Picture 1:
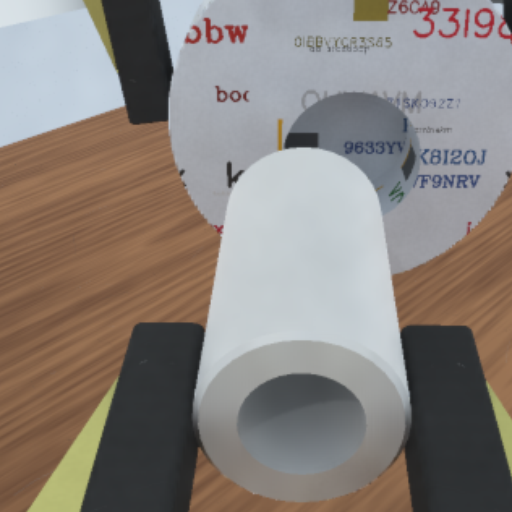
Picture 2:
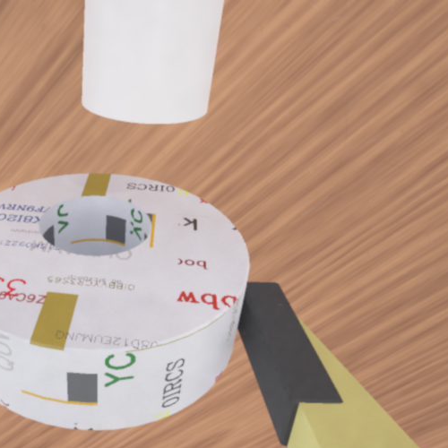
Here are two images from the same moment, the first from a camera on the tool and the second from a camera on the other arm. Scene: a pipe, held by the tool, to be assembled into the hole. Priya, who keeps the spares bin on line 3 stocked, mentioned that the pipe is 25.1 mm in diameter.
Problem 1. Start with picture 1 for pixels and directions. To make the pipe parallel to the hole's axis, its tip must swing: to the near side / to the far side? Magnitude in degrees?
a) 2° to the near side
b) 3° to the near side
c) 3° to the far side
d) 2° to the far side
c

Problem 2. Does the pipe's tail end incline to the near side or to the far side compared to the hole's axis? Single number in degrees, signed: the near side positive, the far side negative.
-3

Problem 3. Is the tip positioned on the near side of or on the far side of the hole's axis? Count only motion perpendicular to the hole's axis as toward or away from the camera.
near side

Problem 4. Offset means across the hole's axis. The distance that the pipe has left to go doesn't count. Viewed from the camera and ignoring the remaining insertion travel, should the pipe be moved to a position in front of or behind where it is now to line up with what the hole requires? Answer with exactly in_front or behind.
behind

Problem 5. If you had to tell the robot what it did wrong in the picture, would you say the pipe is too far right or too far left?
I'd say it's too far left.

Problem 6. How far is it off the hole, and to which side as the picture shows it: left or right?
9.7 mm to the left
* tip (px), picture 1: (303, 219)
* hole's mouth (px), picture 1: (351, 160)
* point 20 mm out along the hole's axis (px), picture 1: (359, 199)
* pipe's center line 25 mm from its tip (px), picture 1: (302, 301)
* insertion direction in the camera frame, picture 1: [-0.02, -0.45, 0.89]
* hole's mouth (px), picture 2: (95, 223)
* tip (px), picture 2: (144, 104)
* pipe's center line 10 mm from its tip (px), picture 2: (148, 52)
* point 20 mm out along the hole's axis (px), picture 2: (95, 144)
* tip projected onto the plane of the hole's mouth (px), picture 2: (136, 227)
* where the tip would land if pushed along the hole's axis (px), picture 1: (299, 157)
